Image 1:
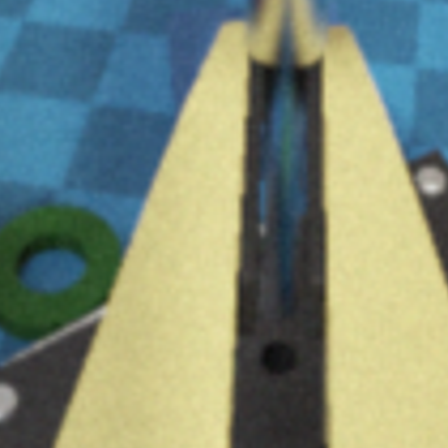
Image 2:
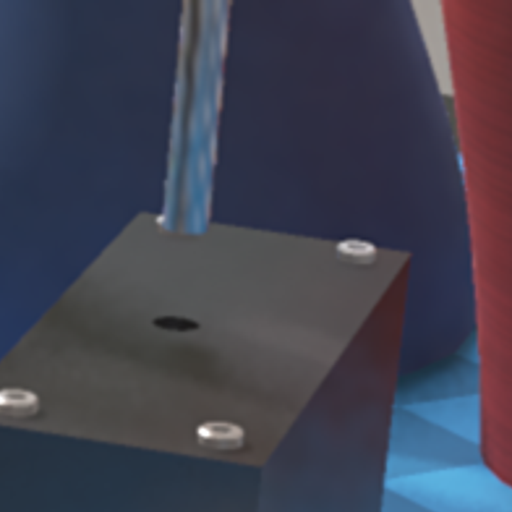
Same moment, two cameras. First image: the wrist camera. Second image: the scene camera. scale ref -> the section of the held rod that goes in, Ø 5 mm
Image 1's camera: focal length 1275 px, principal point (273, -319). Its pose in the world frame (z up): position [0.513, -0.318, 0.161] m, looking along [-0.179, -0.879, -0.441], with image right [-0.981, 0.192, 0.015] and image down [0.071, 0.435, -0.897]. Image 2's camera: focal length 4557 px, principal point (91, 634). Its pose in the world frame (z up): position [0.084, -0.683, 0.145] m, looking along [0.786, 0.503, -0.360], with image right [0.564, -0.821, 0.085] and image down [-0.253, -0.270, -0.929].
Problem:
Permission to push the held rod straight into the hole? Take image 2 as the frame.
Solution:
Yes. It's lined up and straight, so slide it straight in.
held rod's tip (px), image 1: (279, 303)
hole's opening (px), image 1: (278, 358)
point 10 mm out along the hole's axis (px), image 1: (279, 308)
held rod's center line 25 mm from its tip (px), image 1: (282, 166)
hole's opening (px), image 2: (175, 323)
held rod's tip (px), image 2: (185, 227)
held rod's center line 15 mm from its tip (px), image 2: (198, 92)
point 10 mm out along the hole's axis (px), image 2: (184, 235)
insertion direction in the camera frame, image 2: [-0.08, 0.93, 0.36]
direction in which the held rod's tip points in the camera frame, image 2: [-0.08, 0.93, 0.36]
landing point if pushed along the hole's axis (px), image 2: (176, 323)
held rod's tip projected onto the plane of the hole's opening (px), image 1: (278, 357)

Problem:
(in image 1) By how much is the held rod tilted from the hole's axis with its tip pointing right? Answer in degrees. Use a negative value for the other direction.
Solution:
0.0

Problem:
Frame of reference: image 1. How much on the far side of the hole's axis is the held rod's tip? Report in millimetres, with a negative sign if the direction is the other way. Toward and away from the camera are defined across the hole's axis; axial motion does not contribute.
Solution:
0.0
